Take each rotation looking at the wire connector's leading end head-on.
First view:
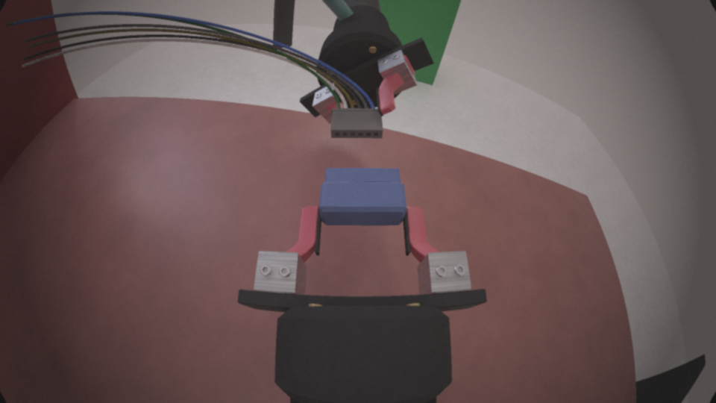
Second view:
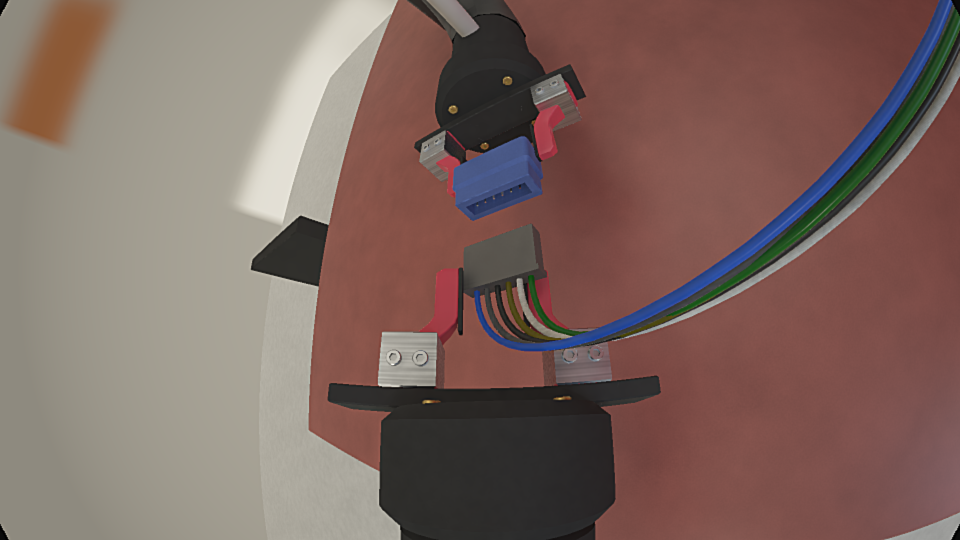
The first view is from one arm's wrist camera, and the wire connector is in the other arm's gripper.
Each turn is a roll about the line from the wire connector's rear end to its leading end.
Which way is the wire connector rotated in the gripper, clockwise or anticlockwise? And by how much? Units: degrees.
Clockwise, 32 degrees
